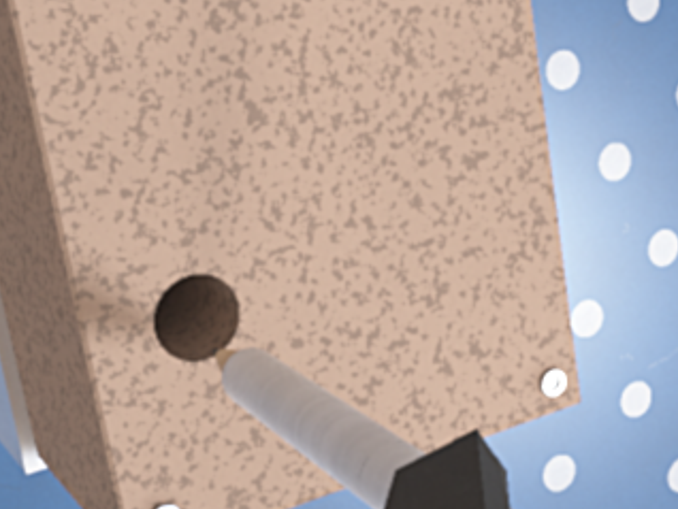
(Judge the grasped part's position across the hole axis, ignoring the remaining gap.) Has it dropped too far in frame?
Yes
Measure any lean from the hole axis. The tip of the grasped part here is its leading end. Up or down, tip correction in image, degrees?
Up 2°
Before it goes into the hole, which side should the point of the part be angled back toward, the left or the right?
It should be angled back toward the left.
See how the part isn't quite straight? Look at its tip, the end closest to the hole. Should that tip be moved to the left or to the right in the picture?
Left
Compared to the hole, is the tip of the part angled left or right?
Right.
